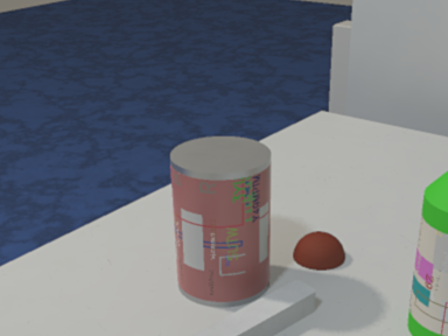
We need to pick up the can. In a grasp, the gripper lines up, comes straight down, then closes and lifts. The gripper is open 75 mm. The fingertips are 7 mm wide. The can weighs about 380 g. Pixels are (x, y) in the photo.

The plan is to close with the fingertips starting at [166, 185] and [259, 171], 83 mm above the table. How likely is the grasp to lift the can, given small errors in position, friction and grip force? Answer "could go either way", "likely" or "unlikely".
could go either way
